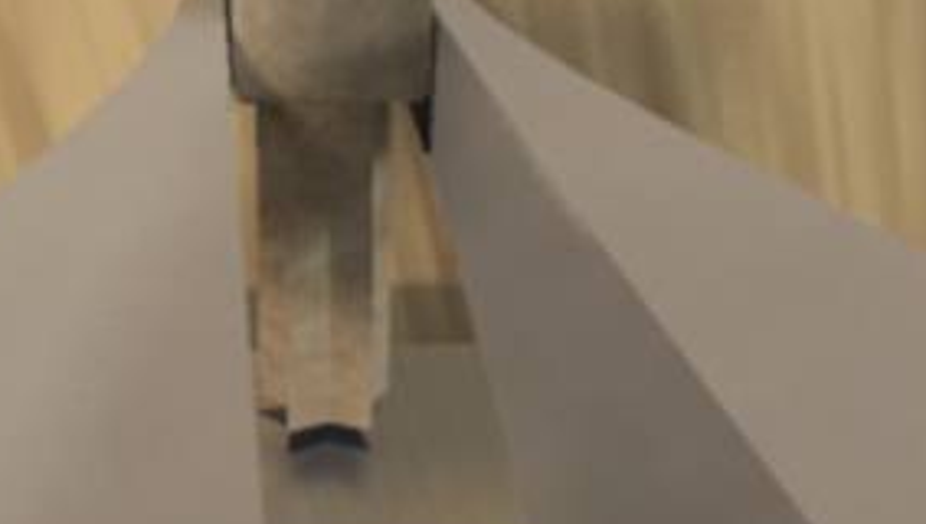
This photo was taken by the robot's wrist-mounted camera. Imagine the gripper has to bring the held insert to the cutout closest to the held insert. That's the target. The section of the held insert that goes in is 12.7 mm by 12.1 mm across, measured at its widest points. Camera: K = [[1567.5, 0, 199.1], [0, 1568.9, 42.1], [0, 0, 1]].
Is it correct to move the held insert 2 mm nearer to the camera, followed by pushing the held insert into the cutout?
No. That move goes the wrong way. Tilt the held insert's back end 3° nearer to the camera, pivoting on its tip. Twist it 4° anticlockwise, as seen from its back end. Shift the held insert 2 mm further from the camera. Then guide it straight in.

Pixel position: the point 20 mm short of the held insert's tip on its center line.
[325, 211]

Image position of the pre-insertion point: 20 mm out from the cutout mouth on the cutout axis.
[327, 238]

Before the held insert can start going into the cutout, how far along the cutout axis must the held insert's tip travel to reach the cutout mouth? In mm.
3 mm

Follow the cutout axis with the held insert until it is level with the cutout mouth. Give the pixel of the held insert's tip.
[324, 429]
